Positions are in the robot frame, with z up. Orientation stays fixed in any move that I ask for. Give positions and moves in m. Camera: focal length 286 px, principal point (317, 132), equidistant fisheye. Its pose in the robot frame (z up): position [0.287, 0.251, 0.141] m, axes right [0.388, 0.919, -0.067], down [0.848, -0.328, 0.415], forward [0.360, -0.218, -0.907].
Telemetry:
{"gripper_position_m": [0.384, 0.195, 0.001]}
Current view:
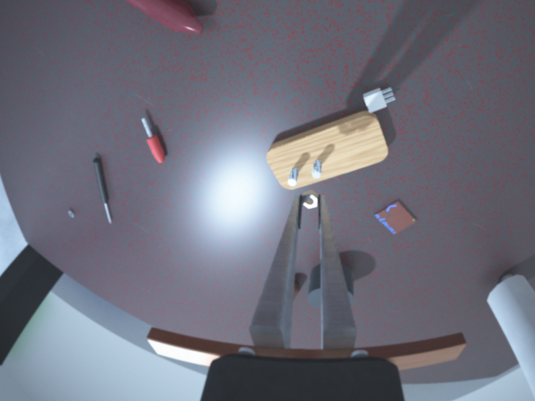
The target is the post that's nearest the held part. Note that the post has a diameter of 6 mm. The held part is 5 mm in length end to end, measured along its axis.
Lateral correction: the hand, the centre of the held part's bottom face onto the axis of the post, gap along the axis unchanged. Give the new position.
[0.381, 0.198, 0.001]
